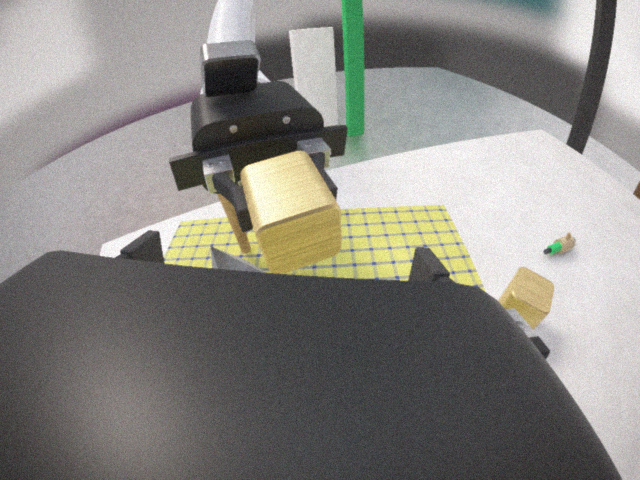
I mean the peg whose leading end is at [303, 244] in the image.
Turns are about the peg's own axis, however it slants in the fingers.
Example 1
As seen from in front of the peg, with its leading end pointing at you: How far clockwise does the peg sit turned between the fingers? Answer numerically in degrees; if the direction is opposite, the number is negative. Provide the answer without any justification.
-8

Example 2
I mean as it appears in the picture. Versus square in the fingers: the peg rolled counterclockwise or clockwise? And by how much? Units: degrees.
8° counterclockwise

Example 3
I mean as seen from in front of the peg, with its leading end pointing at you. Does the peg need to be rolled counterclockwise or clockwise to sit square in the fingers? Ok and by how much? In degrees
8° clockwise
